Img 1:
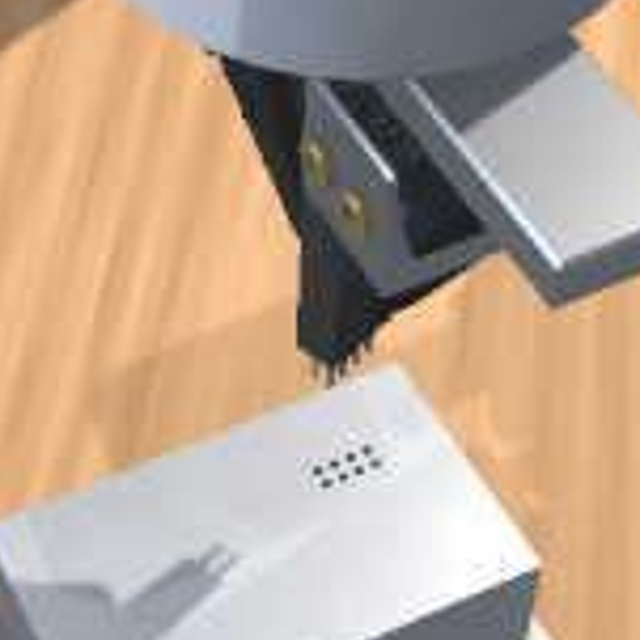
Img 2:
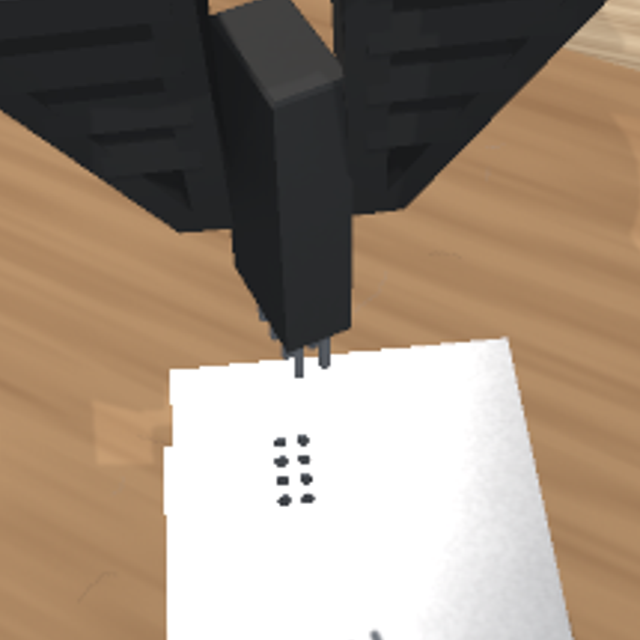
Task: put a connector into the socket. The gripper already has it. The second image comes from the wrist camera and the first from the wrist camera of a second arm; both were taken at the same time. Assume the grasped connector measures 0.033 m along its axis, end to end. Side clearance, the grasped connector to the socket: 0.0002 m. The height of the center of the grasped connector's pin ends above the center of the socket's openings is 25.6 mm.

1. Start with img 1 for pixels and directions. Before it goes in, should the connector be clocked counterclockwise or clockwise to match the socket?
clockwise
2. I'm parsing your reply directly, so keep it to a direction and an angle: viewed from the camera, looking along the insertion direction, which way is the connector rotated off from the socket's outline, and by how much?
counterclockwise 21°
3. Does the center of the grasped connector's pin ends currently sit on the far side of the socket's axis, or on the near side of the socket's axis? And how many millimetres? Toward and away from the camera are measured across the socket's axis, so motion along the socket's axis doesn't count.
2.6 mm to the near side
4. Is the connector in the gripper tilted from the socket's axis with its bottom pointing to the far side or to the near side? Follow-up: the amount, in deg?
2° to the far side
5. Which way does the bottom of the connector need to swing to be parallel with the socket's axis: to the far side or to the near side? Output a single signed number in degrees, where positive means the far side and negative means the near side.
-2
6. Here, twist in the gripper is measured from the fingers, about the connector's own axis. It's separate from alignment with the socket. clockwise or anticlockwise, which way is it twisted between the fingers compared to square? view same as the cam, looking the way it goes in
anticlockwise
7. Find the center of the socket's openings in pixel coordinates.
(346, 466)
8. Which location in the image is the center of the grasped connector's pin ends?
(341, 362)
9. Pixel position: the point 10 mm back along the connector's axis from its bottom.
(345, 313)
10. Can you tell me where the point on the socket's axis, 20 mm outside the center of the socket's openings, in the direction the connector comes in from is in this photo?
(351, 375)
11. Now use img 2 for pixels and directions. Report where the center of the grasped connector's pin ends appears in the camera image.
(293, 341)
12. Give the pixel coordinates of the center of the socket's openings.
(293, 470)
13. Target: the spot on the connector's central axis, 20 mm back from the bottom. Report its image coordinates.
(285, 181)
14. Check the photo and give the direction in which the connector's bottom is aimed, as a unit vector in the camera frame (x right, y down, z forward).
[0.06, 0.57, 0.82]
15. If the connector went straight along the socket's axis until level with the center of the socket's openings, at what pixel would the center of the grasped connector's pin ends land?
(309, 488)
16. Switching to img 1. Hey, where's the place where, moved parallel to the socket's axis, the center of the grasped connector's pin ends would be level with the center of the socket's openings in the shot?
(336, 481)
